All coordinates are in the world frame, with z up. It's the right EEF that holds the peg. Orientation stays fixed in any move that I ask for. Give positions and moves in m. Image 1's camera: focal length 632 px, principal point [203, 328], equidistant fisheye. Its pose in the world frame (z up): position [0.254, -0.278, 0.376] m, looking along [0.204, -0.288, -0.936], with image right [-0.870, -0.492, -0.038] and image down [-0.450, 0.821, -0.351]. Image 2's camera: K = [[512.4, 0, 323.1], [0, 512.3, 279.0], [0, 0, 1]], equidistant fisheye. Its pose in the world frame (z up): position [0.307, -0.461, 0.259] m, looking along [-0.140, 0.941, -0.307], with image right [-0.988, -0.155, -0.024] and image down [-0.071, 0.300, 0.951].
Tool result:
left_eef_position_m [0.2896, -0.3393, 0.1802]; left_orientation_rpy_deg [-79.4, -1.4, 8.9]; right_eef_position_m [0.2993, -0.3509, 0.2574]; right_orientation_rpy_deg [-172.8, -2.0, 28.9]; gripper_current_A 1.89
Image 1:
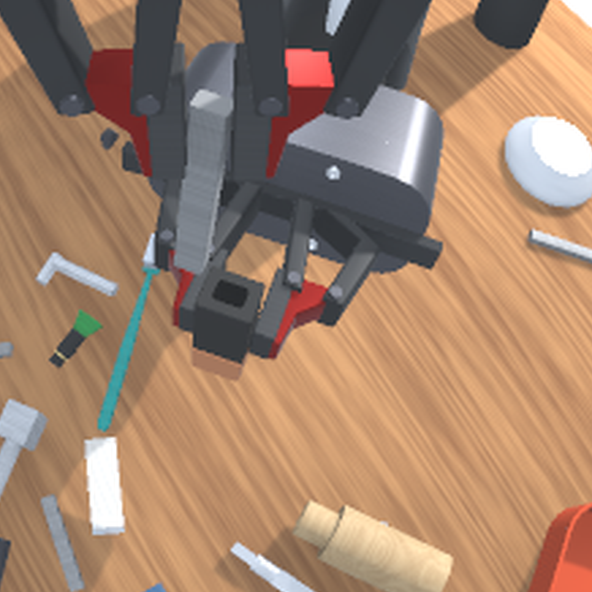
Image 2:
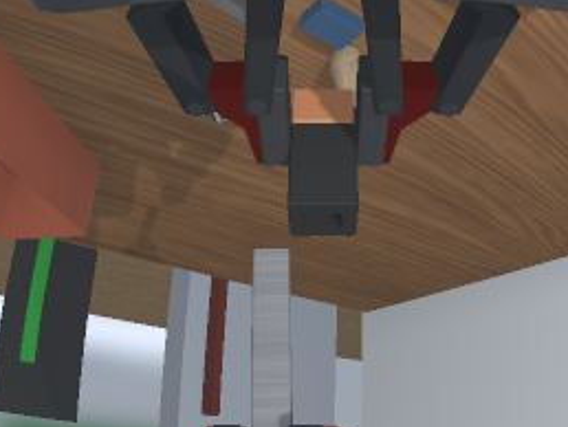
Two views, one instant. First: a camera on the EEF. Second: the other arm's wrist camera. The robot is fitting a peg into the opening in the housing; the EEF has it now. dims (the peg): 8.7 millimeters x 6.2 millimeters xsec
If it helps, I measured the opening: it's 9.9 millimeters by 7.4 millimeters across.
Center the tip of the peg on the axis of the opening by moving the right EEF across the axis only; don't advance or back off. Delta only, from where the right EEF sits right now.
[-0.0125, -0.0023, -0.0004]
